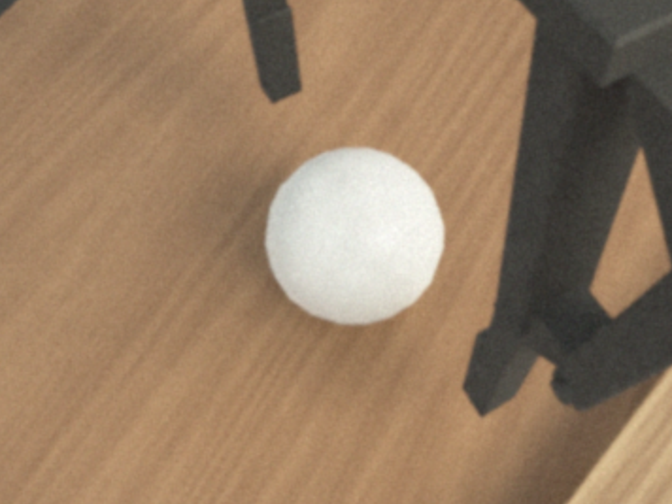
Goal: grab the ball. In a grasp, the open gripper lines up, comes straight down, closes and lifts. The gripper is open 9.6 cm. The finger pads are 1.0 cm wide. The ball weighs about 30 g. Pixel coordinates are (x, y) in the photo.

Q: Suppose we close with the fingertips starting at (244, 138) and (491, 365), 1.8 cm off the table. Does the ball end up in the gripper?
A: Yes
